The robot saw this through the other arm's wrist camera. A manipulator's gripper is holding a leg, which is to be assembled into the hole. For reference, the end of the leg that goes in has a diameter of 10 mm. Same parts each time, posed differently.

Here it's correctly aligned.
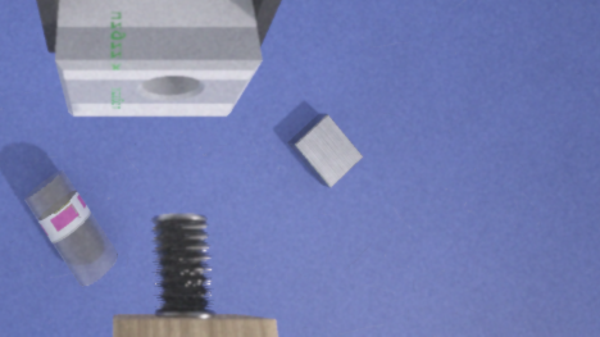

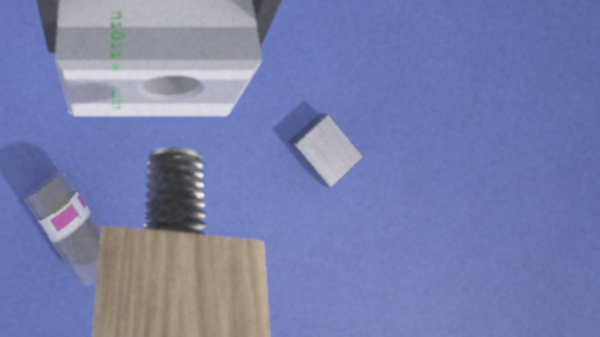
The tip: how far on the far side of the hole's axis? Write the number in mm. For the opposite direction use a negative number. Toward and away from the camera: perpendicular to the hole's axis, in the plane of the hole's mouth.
-4.8

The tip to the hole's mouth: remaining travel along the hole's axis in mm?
14.3 mm

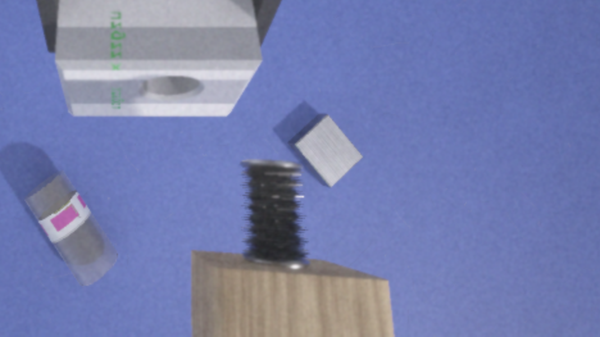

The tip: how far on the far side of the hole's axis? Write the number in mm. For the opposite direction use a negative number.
-7.3

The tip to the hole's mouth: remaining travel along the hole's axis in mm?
16.7 mm

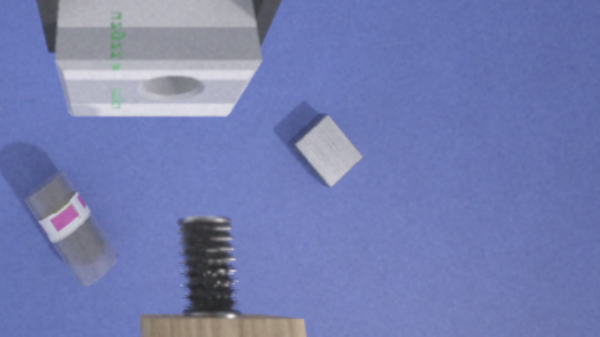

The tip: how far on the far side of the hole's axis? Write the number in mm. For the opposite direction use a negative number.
3.0

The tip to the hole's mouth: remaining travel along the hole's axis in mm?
23.4 mm

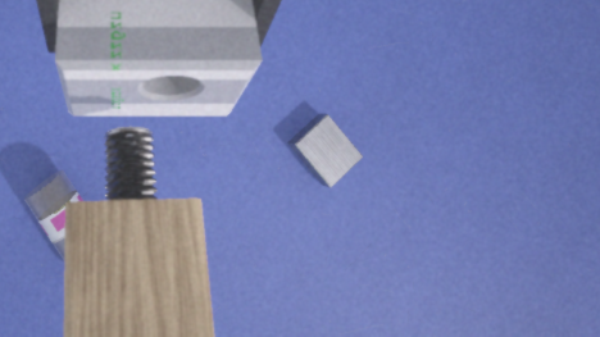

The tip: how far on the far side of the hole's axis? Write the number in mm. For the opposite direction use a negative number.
4.6

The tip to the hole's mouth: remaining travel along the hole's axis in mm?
7.4 mm

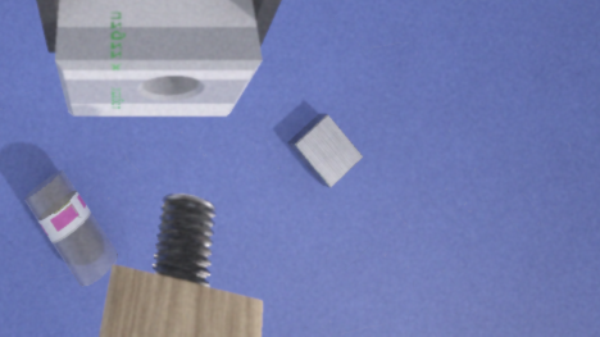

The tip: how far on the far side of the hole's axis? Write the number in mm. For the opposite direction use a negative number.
4.6

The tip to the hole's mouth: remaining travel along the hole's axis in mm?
20.3 mm

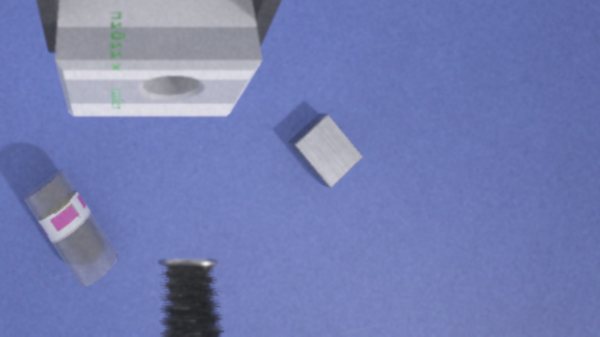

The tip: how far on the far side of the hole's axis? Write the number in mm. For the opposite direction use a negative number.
-1.9

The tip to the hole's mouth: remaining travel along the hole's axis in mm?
29.9 mm

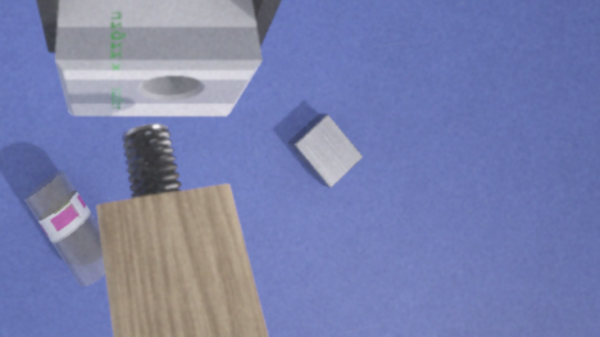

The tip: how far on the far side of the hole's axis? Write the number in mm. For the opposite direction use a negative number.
4.9

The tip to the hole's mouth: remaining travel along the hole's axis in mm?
7.1 mm
